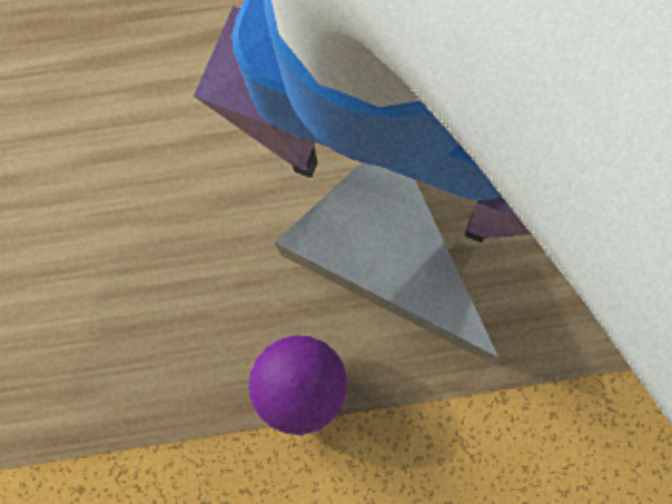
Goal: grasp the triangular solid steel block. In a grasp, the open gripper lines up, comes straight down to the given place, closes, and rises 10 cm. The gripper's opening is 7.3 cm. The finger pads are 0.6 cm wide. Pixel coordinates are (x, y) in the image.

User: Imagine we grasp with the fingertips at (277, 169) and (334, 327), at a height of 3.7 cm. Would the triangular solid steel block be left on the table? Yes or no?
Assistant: Yes
